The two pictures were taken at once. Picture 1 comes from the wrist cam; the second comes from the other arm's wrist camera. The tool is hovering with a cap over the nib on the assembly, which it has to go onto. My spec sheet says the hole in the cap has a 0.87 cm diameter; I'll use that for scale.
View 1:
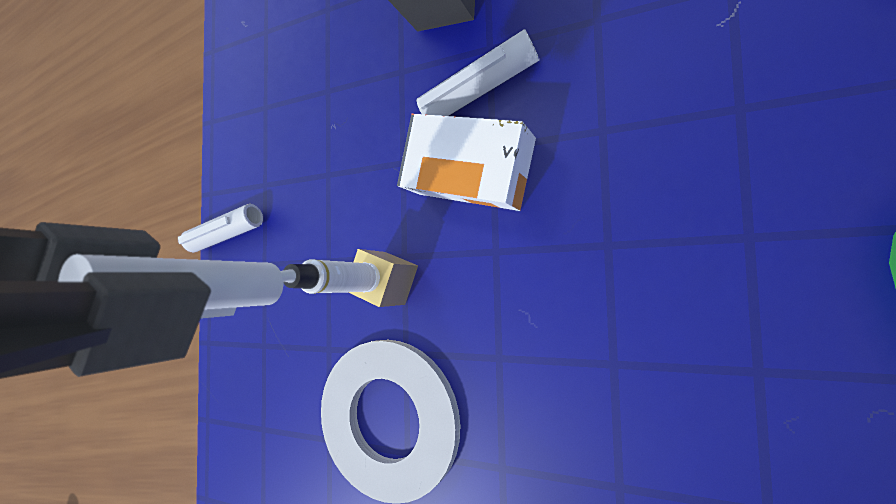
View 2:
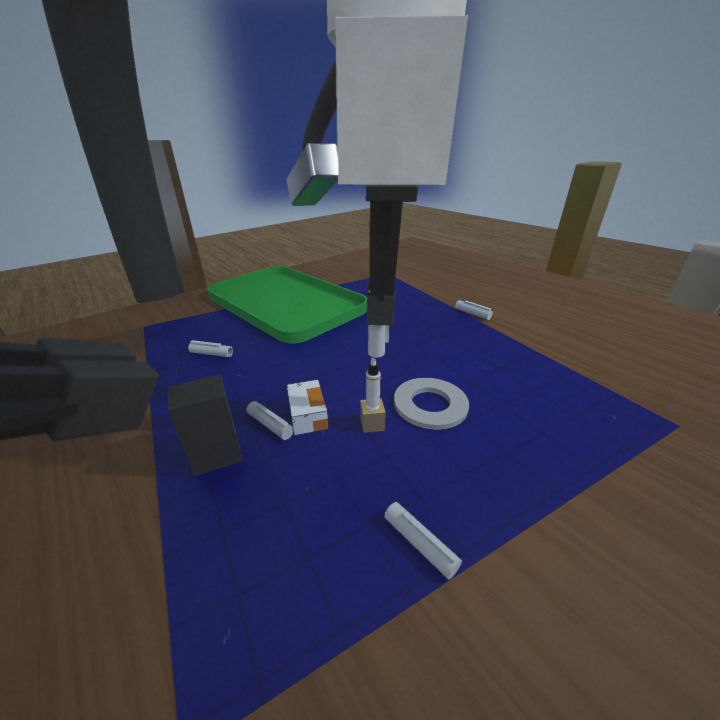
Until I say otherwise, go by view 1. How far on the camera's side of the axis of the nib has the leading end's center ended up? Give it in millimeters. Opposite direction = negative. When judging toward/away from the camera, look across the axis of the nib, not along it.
-0.2
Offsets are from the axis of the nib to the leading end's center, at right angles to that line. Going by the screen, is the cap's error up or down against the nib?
The error is down on the screen.
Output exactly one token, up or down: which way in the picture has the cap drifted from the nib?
down
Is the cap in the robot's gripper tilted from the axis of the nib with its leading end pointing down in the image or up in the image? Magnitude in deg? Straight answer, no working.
0°
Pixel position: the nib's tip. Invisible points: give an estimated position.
(277, 275)
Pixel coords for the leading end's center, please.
(268, 283)
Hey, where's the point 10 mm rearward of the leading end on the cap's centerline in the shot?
(238, 284)
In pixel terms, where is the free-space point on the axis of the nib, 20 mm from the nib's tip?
(215, 274)
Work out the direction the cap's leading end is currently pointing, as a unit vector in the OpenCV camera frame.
[0.42, 0.05, 0.91]
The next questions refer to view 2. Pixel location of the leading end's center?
(376, 353)
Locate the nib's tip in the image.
(373, 357)
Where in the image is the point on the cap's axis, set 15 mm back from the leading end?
(376, 334)
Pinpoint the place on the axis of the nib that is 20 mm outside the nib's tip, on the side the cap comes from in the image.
(373, 333)
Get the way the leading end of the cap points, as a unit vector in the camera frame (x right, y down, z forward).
[0.02, 0.85, 0.52]
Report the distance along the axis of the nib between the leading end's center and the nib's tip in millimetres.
3.2 mm
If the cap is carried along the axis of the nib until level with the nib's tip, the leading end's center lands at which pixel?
(376, 357)
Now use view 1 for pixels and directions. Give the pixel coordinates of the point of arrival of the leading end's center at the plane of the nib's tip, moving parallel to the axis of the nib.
(276, 283)
